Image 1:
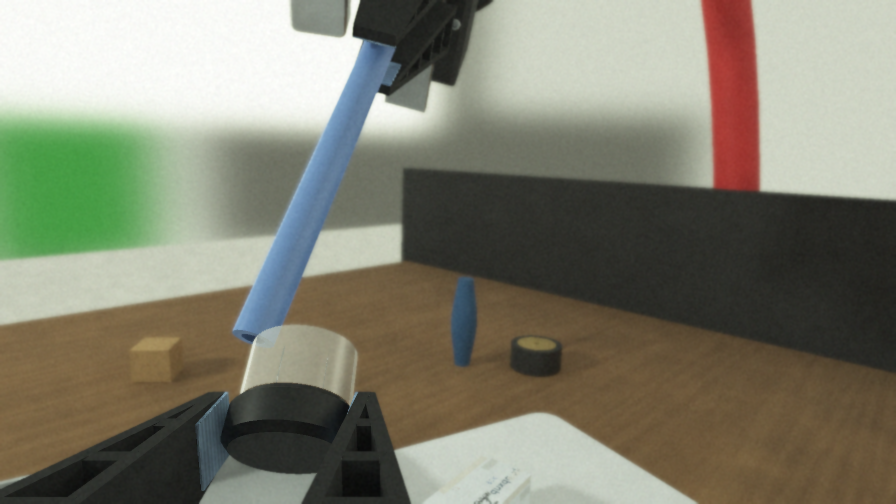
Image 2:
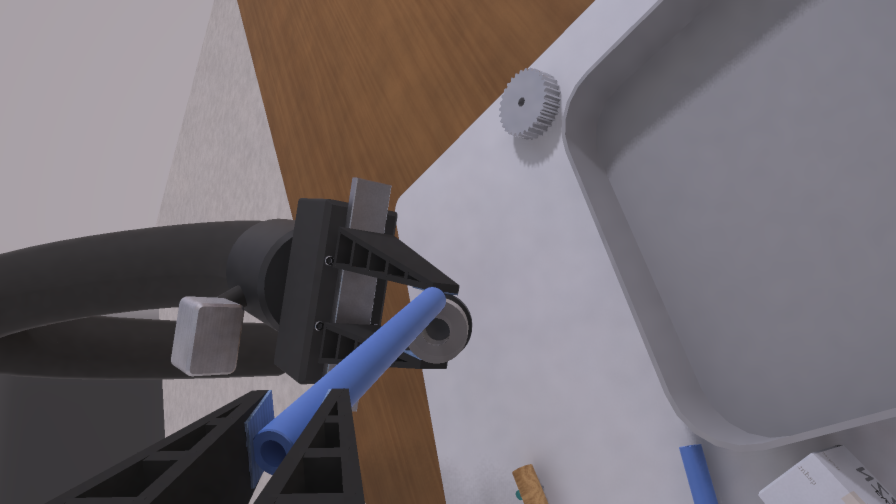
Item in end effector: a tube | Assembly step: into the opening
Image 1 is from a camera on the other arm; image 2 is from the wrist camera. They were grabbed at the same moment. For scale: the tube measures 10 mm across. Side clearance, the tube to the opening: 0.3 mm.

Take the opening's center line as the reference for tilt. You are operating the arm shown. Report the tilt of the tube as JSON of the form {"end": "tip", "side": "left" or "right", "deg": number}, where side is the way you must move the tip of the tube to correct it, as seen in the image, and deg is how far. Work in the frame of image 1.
{"end": "tip", "side": "right", "deg": 9}
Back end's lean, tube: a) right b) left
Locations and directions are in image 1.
a
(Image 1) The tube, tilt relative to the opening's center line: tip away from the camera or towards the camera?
Away
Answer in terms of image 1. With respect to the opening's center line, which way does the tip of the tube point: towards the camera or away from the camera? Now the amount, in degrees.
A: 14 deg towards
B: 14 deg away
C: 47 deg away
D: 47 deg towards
B
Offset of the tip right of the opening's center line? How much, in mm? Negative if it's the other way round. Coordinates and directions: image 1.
-12.4
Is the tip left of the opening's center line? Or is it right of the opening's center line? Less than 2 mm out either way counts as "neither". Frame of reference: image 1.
Left
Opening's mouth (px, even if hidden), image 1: (305, 352)
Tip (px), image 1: (253, 339)
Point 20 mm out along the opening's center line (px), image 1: (318, 284)
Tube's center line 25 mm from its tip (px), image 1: (291, 249)
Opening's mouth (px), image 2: (436, 331)
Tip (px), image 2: (433, 299)
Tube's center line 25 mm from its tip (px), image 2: (412, 320)
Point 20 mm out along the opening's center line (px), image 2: (431, 339)
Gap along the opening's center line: 2.0 mm
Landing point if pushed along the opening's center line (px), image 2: (433, 299)
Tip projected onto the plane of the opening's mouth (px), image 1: (251, 346)
